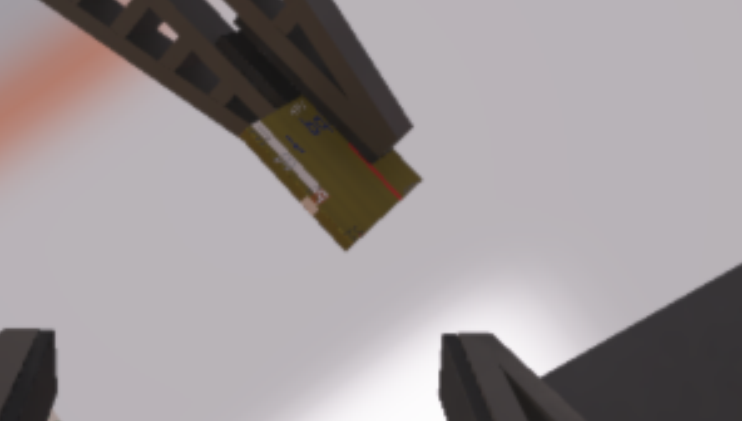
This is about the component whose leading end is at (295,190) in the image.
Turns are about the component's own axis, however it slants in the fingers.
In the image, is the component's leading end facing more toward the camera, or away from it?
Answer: toward
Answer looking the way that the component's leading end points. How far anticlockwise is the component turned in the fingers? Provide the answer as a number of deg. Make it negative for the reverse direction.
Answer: 1
